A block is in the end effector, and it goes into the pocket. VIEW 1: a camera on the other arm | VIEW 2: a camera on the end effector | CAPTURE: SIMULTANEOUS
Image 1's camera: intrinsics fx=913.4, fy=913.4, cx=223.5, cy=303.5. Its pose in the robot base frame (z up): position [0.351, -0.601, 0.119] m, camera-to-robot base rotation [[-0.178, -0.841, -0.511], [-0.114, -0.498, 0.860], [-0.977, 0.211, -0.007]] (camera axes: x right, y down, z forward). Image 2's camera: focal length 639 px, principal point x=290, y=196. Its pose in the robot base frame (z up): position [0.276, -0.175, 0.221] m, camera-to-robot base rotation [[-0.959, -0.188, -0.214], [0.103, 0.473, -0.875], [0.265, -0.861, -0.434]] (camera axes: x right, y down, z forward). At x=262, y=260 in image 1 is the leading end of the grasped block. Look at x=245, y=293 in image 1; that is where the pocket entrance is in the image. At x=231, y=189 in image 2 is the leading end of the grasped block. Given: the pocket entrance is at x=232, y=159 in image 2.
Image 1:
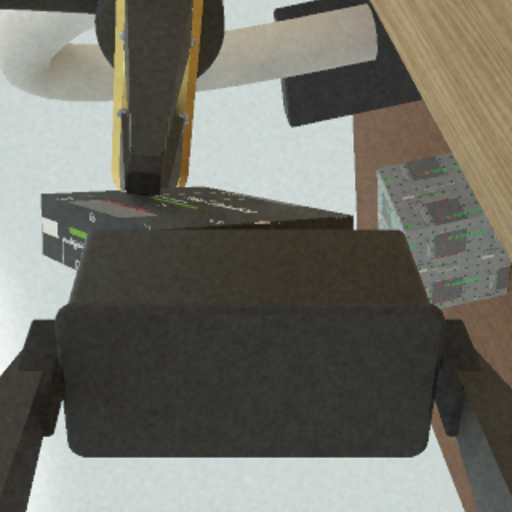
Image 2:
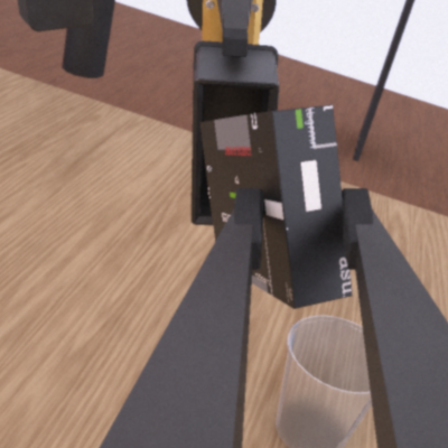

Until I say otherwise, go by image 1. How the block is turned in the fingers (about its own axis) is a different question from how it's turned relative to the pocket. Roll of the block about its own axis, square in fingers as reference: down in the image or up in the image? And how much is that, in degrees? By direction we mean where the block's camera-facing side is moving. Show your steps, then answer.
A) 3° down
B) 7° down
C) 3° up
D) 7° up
Across its leading end, its midline runs from x=261, y=297 to x=263, y=222
Square in the fingers, that would run from x=265, y=296 to x=259, y=222
So it's rolled about 7° up in the image
=> D

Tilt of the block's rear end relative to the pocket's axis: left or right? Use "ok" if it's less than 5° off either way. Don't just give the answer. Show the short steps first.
Leading end at x=262, y=260
50 mm back along its center line: x=170, y=232
If it were straight, that would be at x=256, y=178
The difference has a component of 88.6 px left
At about 3.42 px/mm, that's 88.6 / 3.42 = 25.9 mm
Its rear end leans asin(25.9 / 50) = 31° that way, so its leading end points right
=> Left

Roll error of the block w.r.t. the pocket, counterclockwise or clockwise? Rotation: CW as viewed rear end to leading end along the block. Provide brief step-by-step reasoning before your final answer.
Across its leading end, its midline runs from x=261, y=297 to x=263, y=222
Matched to the pocket, that would run from x=264, y=296 to x=259, y=222
So it's rolled about 6° counterclockwise
=> Counterclockwise

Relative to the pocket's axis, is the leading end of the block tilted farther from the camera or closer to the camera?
Closer
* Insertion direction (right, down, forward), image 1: [0.00, 0.52, -0.85]
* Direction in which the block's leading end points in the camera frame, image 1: [0.50, 0.20, -0.84]
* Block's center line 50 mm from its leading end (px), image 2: x=274, y=198
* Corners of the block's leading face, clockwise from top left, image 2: x=199, y=122, x=245, y=117, x=261, y=253, x=217, y=262
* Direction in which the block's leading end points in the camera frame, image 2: [-0.37, -0.07, 0.93]
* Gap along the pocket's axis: 16.1 mm
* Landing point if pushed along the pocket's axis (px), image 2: x=231, y=168
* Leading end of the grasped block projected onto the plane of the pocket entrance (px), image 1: x=264, y=293

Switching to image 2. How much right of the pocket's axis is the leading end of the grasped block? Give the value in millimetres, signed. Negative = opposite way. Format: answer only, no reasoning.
-0.3
